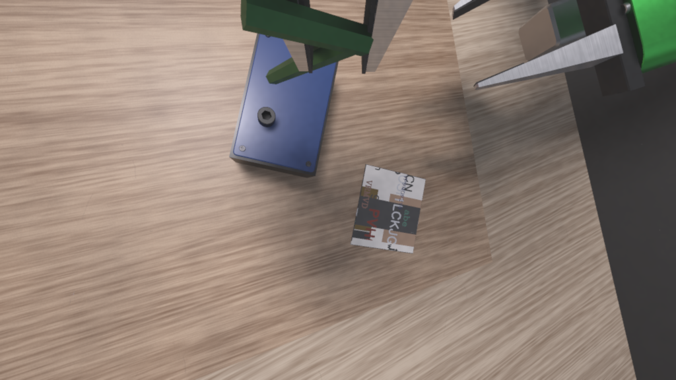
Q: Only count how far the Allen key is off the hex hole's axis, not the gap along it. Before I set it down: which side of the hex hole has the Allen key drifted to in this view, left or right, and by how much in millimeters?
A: Right, 2.3 millimeters
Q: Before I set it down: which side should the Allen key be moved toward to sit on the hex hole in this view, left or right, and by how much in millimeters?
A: Left, 2.3 millimeters
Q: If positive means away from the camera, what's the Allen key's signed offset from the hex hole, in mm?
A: +1.5 mm
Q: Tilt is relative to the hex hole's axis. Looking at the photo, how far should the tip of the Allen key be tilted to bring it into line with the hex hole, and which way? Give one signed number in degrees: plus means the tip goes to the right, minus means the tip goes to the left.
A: 14°
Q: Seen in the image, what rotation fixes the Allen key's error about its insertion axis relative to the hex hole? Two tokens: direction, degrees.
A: clockwise 15
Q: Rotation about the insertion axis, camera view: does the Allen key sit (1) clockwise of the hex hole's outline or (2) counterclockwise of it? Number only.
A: 2
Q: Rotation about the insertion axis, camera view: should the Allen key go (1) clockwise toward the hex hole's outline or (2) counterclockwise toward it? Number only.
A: 1
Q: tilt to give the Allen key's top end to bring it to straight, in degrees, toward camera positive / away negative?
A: -14°
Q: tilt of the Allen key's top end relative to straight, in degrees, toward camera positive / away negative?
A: +14°
